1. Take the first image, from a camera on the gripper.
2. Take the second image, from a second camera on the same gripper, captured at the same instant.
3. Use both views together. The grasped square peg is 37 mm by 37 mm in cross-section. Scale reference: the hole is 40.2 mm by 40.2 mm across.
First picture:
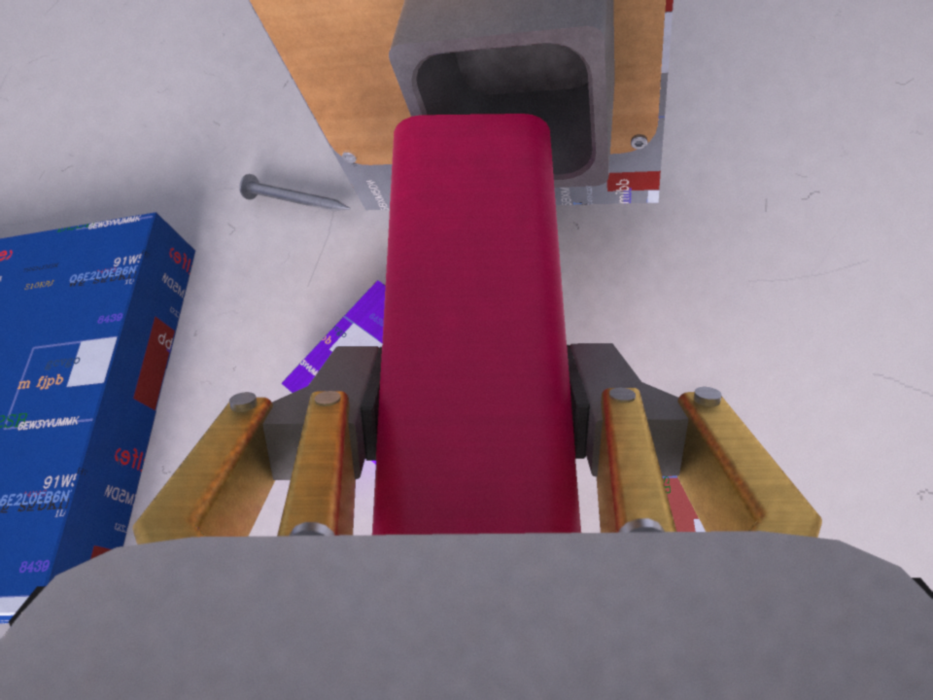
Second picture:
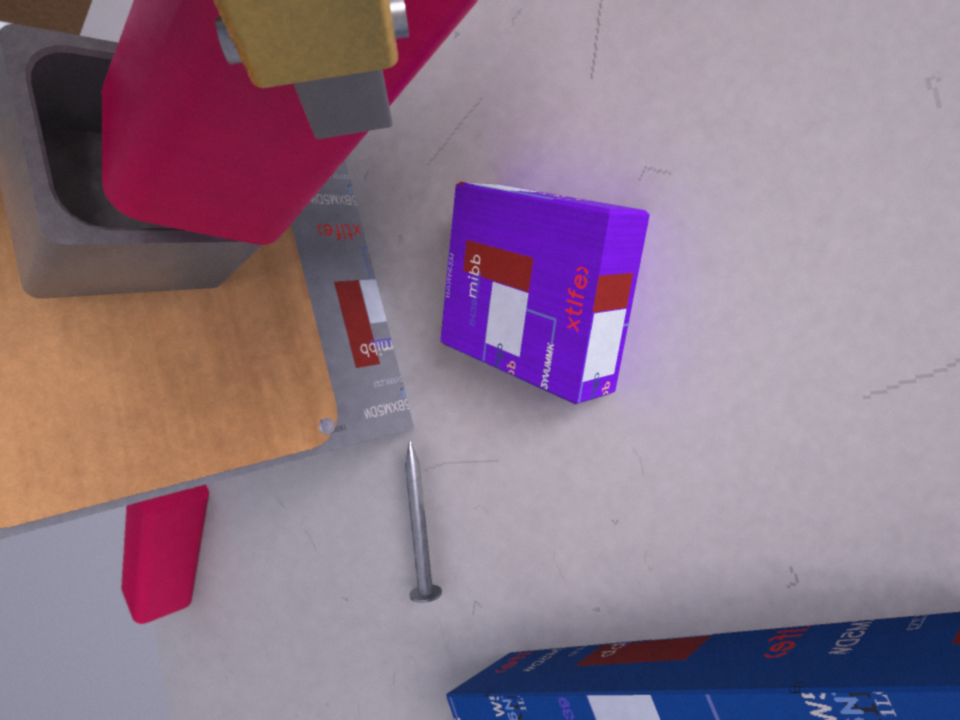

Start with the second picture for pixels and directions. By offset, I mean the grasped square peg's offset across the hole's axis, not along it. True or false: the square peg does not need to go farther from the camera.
False
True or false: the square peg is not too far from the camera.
True
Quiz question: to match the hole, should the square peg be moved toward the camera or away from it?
Away from it
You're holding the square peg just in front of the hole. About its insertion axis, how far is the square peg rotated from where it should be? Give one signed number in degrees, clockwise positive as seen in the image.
+12°
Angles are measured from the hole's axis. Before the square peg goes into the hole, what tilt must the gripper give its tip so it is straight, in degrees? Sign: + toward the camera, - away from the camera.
-9°
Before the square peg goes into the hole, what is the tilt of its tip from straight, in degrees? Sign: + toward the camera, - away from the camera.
+9°
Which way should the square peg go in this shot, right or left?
It should go left.
